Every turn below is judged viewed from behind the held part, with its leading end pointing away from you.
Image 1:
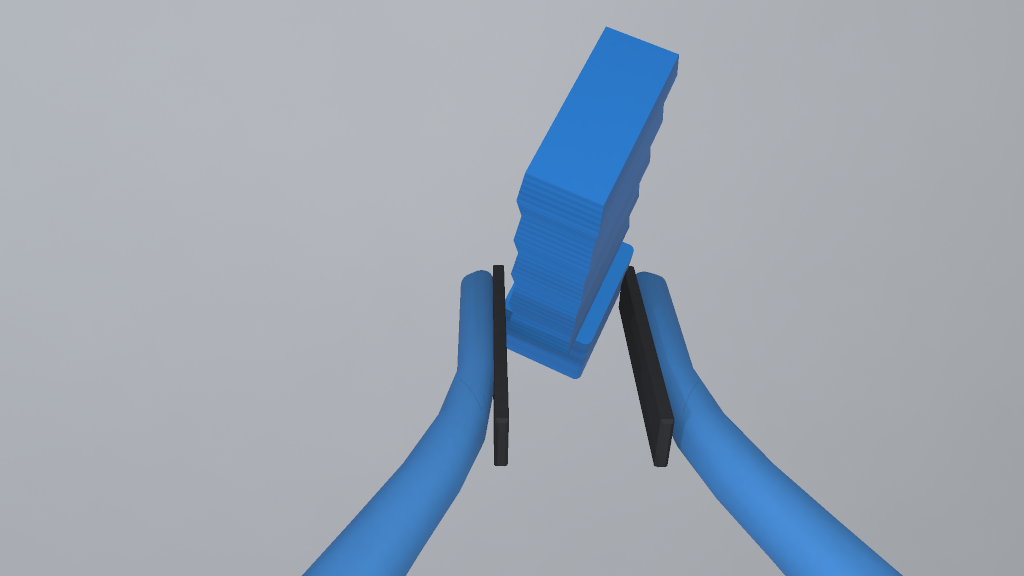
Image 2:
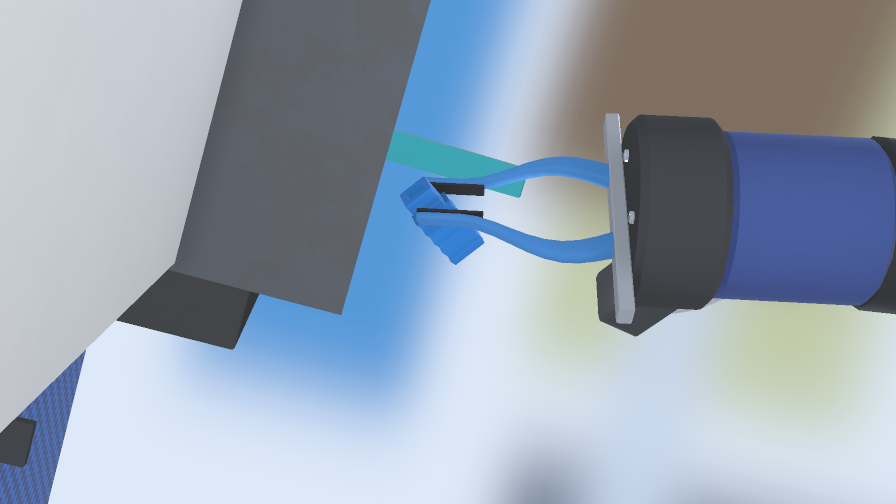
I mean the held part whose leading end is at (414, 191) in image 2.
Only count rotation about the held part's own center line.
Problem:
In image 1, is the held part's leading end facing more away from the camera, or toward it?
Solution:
Away
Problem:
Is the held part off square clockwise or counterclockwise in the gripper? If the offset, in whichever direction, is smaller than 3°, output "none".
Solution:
Clockwise
